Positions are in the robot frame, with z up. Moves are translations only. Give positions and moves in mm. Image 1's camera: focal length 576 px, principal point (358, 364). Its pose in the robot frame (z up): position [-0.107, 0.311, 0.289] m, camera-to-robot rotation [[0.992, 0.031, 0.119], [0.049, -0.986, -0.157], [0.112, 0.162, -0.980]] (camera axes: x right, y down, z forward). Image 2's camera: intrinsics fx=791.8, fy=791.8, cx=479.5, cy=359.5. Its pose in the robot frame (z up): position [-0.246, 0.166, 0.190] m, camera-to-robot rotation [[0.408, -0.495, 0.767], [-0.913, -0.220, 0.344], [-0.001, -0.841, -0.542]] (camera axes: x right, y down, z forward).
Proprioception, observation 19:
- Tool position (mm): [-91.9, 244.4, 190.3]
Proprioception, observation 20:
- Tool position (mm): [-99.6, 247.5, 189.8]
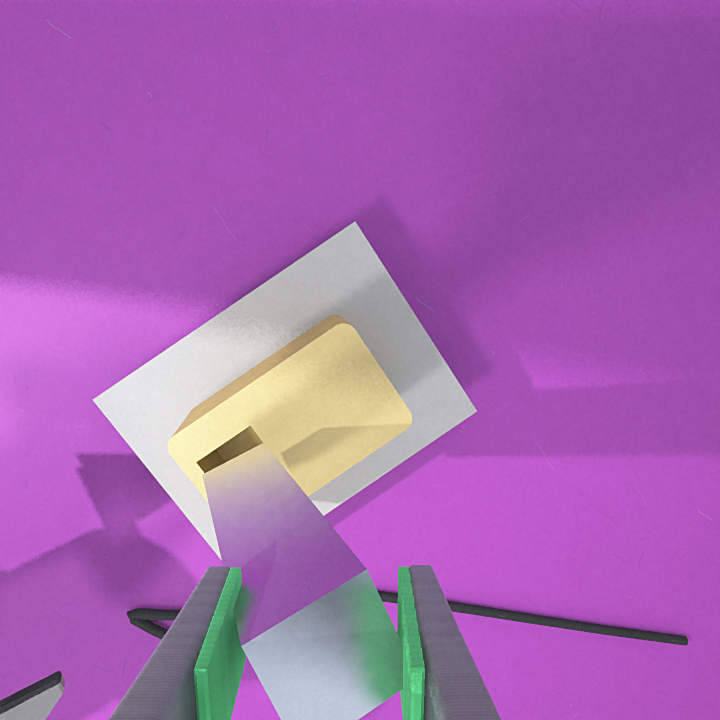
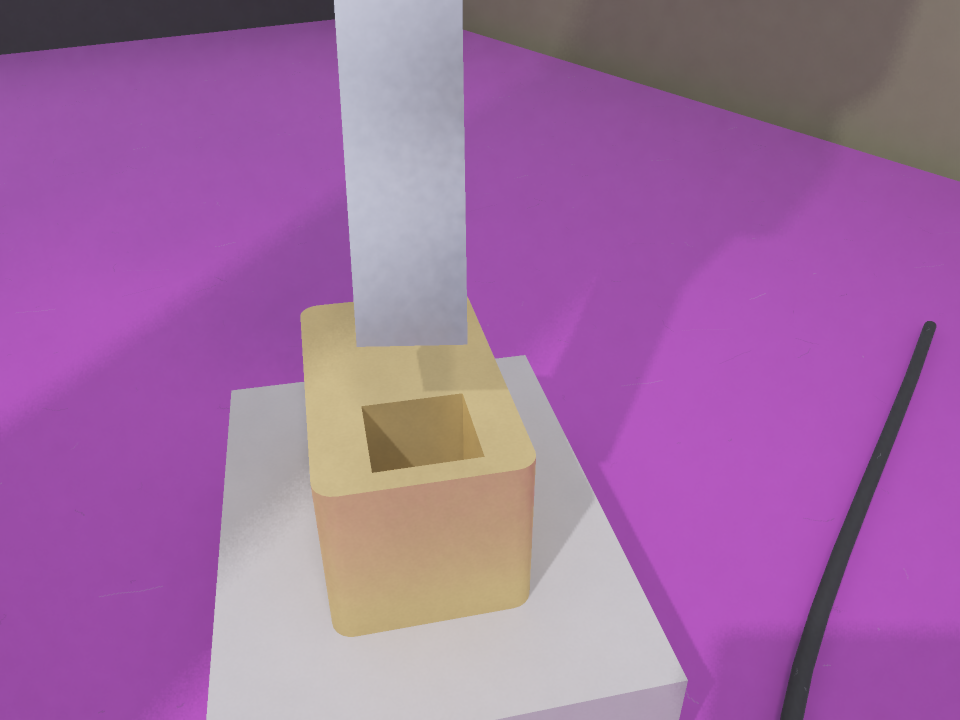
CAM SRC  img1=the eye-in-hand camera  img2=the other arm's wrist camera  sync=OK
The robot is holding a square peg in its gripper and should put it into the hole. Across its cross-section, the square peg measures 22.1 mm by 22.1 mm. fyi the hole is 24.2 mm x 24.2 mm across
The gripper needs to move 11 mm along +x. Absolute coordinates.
[-88.6, 247.5, 189.8]
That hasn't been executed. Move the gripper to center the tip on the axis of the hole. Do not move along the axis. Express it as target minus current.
[-3.8, -2.2, 0.0]
